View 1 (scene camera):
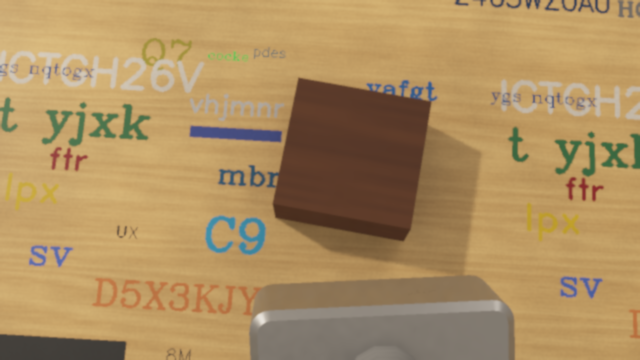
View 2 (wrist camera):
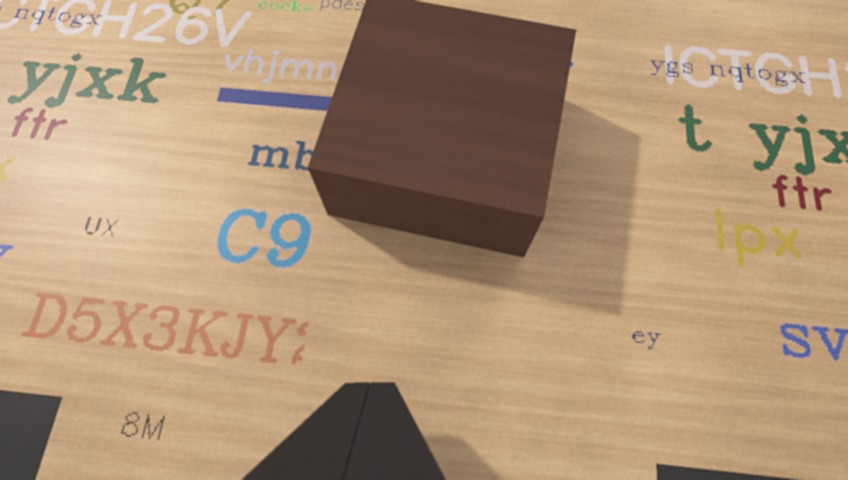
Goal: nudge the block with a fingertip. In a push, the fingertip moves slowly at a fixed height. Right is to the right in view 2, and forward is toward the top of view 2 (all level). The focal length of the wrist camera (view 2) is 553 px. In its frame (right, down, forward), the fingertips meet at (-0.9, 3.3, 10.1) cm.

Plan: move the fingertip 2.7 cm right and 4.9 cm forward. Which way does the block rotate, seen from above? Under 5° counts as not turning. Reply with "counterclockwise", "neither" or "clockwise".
counterclockwise

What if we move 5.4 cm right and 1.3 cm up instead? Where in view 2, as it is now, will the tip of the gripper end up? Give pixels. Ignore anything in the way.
(703, 417)
